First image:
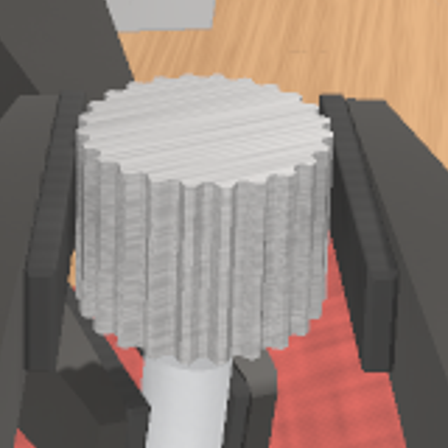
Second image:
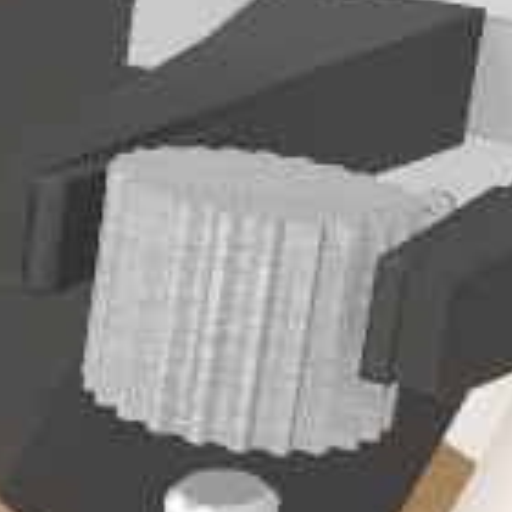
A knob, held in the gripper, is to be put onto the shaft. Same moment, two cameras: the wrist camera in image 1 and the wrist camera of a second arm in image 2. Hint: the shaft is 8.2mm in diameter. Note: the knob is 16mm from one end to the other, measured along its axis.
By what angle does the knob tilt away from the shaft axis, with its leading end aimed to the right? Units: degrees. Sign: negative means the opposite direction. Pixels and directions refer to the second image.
-7
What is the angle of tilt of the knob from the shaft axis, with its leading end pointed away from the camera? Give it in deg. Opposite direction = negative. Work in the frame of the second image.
-3
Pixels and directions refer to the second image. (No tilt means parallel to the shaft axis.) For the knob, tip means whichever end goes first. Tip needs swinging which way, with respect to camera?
Away from the camera.
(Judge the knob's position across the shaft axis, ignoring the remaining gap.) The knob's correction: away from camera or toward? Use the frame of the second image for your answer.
Toward the camera.
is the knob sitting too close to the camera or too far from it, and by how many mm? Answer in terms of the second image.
too far from the camera, 2.5 mm
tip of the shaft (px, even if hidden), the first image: [191, 336]
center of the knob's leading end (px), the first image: [200, 287]
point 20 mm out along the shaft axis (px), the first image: [216, 131]
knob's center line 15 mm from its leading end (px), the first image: [205, 133]
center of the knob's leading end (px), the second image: [237, 393]
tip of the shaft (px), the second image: [222, 487]
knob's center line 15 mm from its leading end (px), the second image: [267, 194]
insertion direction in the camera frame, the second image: [-0.03, 0.97, 0.24]
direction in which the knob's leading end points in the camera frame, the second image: [-0.14, 0.97, 0.20]
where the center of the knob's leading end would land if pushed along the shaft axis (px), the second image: [235, 473]
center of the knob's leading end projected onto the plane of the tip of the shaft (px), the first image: [192, 352]
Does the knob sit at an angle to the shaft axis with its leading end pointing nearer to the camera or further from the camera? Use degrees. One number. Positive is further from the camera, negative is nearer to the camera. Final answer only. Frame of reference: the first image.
+5
